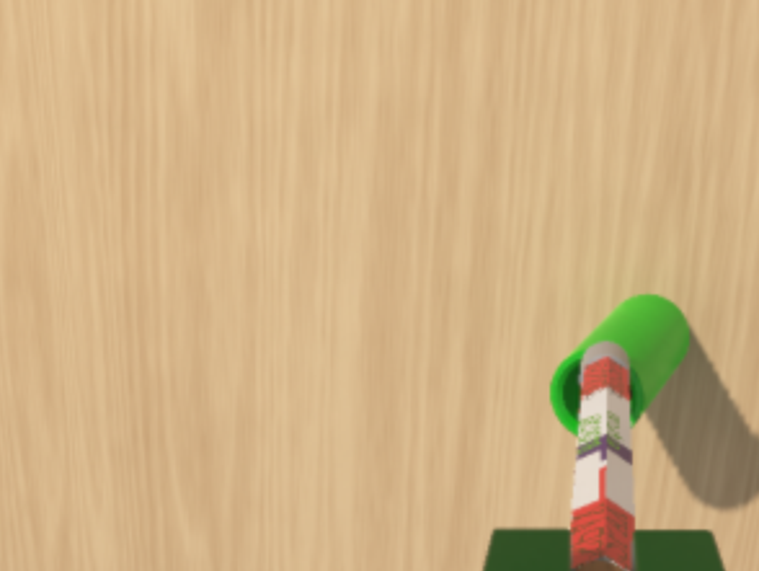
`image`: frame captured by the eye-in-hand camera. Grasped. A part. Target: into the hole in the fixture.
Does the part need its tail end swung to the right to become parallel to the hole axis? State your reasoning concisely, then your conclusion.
Leading end at (605, 364)
50 mm back along its center line: (603, 431)
If it were straight, that would be at (532, 445)
The difference has a component of 68.6 px to the right
At about 5.8 px/mm, that's 68.6 / 5.8 = 11.8 mm
Its tail end leans asin(11.8 / 50) = 14° that way, so its leading end points to the left
Answer: No
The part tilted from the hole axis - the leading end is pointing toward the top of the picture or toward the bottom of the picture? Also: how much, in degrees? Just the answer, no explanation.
Down, 4 degrees
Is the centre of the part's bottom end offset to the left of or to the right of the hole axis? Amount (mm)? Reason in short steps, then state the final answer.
Leading end at (605, 364), hole at (595, 396)
Gap along the axis ≈ 3.9 mm
Pushed straight in, it lands at (609, 358)
Its miss has a component of 11.9 px to the right
Scale that way ≈ 4.79 px/mm
Offset = 11.9 / 4.79 = 2.5 mm
Answer: Right, 2.5 mm
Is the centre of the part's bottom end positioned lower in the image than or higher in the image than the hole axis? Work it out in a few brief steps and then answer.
Leading end at (605, 364), hole at (595, 396)
Gap along the axis ≈ 3.9 mm
Pushed straight in, it lands at (609, 358)
Its miss has a component of 39.1 px toward the top of the picture
Scale that way ≈ 4.74 px/mm
Offset = 39.1 / 4.74 = 8.2 mm
Answer: Higher
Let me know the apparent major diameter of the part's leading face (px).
38 px
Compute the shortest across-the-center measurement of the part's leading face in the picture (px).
37 px
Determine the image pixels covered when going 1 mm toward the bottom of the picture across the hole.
4.7
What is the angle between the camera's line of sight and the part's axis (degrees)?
13 degrees
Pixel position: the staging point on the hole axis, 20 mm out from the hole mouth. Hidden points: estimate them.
(569, 427)
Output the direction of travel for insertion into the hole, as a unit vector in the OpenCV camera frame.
[0.36, -0.43, 0.83]
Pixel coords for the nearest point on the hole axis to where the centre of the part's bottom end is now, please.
(590, 402)
